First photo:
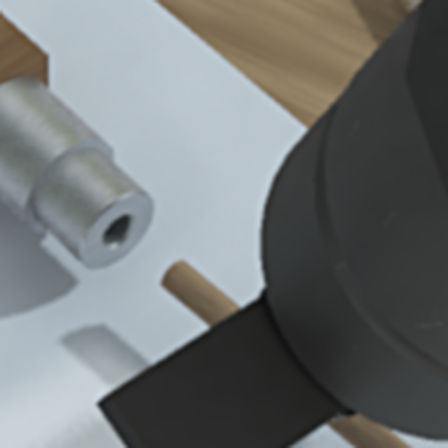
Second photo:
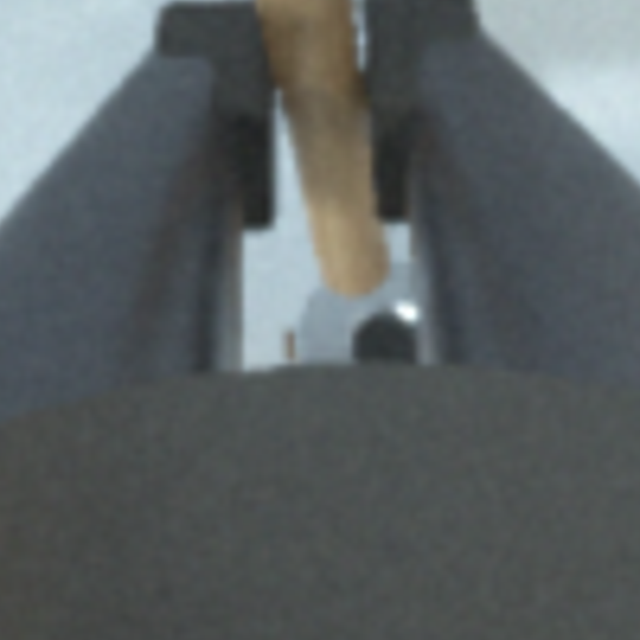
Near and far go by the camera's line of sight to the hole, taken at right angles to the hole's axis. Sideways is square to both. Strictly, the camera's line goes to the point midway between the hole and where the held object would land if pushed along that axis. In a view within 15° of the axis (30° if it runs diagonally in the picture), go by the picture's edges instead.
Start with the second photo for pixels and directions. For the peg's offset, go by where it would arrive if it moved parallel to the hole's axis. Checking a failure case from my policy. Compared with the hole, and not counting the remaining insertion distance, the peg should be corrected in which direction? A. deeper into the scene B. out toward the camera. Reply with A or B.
B
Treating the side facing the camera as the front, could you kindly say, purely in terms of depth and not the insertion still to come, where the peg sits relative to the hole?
Behind it
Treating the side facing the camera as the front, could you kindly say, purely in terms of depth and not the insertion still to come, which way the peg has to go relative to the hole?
Toward the front
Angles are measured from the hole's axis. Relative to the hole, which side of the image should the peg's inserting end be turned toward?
Left
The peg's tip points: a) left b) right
b
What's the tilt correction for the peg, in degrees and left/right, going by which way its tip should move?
3° left
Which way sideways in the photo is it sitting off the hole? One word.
left
